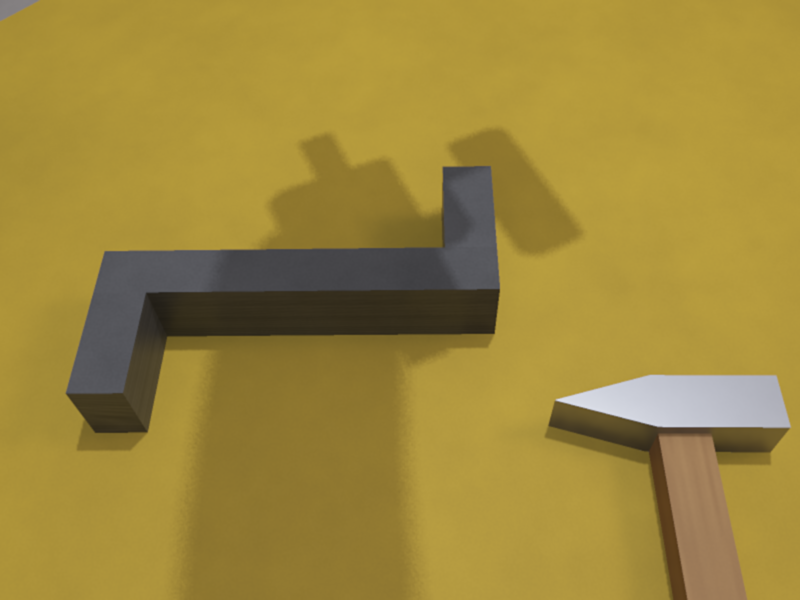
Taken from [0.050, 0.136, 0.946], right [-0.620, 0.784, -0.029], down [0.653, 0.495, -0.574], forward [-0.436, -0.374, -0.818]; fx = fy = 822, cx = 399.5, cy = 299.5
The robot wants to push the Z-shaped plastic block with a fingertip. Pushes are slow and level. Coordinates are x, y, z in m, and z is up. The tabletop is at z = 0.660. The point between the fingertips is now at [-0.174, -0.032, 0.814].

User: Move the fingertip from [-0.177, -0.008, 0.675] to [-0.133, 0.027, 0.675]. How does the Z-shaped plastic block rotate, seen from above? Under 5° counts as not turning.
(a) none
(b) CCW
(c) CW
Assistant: c
